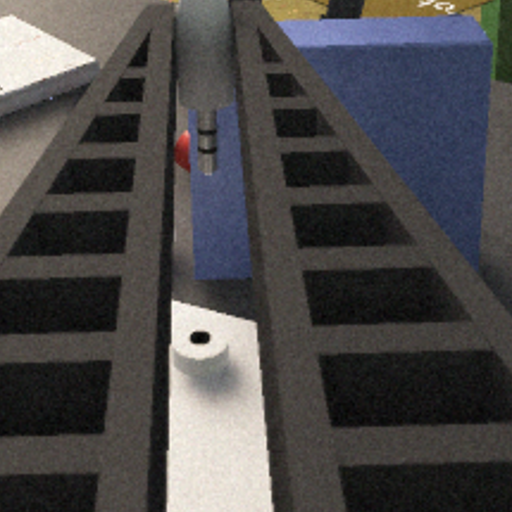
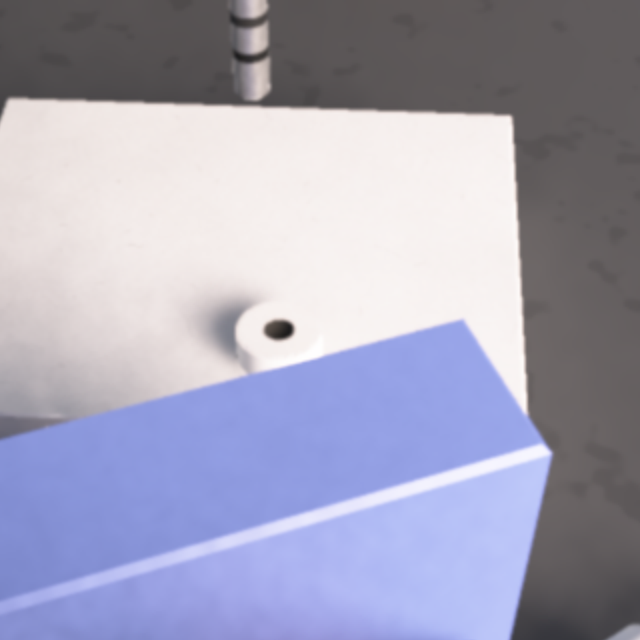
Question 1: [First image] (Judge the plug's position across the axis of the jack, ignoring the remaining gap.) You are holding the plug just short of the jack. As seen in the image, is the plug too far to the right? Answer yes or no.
Yes

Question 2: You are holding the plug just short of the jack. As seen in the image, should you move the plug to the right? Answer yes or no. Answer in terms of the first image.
No

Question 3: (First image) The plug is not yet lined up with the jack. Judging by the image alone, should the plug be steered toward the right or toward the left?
Toward the left

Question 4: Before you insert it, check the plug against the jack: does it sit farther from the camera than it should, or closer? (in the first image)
Farther

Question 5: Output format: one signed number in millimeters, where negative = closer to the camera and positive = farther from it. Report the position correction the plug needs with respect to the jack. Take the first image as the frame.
-2

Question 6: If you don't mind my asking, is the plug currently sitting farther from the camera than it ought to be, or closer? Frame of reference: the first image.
farther
